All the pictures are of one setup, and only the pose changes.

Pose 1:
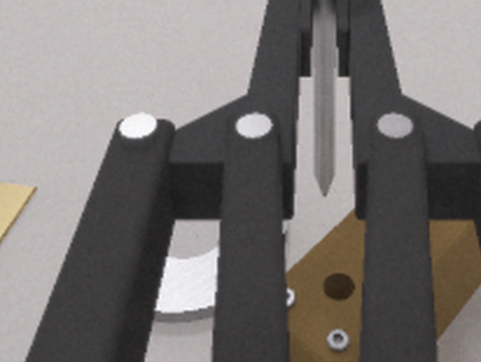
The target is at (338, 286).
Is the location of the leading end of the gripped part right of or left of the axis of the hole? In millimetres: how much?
3.4 mm left
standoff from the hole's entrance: 23.5 mm

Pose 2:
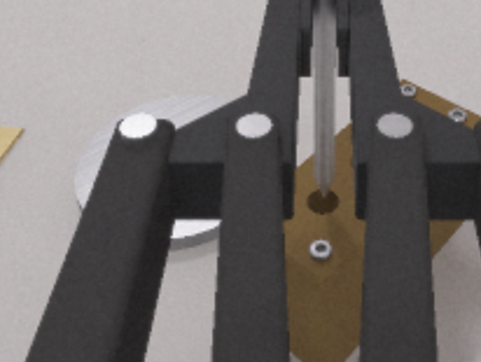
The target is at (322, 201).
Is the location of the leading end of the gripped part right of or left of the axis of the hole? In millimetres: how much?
0.4 mm right
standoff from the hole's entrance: 2.9 mm

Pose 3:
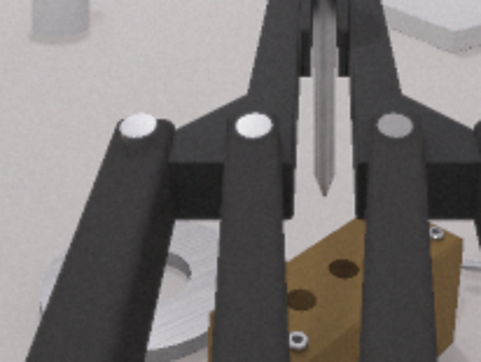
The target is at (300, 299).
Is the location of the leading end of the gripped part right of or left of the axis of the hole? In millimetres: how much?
3.9 mm right
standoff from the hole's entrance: 24.0 mm
